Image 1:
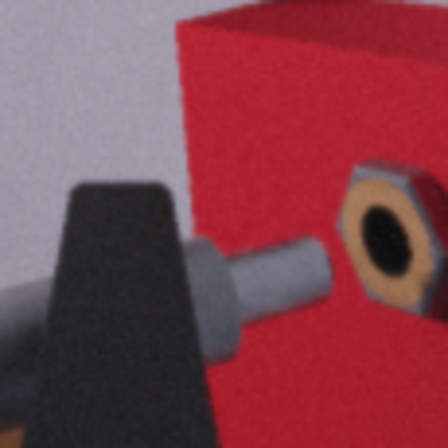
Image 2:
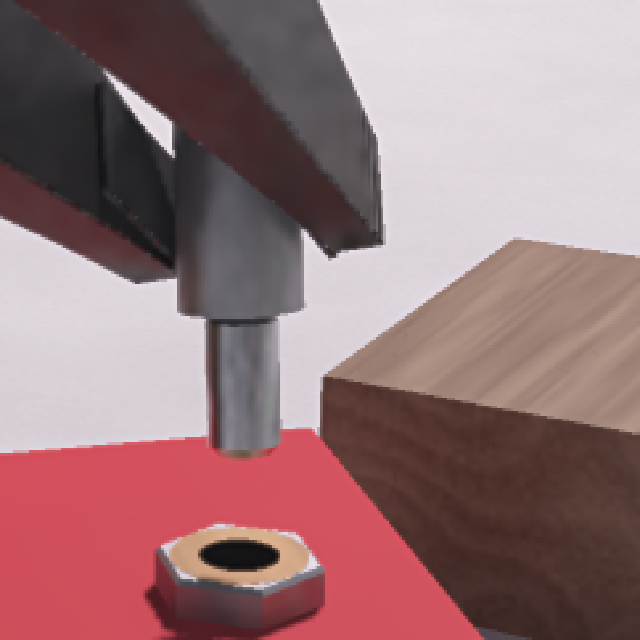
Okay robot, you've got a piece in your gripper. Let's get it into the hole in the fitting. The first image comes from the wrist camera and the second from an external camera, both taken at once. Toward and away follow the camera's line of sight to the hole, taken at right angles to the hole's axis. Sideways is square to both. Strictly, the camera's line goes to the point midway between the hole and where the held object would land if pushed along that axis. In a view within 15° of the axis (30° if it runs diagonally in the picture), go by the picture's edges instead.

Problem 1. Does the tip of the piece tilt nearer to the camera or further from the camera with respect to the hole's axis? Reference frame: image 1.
nearer

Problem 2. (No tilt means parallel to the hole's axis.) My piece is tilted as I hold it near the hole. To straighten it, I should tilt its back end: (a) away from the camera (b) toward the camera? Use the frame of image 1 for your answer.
b

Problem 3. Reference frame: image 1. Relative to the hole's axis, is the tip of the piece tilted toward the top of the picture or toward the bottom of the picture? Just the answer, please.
down

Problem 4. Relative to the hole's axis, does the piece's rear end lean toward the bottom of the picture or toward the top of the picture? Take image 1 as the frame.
up
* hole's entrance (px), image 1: (386, 241)
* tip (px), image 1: (321, 265)
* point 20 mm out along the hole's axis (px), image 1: (221, 311)
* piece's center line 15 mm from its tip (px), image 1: (170, 310)
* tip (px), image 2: (244, 454)
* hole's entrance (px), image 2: (239, 555)
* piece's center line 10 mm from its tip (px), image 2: (241, 322)
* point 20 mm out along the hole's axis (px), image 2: (245, 307)
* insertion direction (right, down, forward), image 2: [0.03, 0.92, 0.40]
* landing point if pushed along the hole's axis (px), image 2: (242, 555)
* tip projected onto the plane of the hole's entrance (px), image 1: (385, 238)

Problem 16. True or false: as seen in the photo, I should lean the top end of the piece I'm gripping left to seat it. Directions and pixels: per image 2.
False
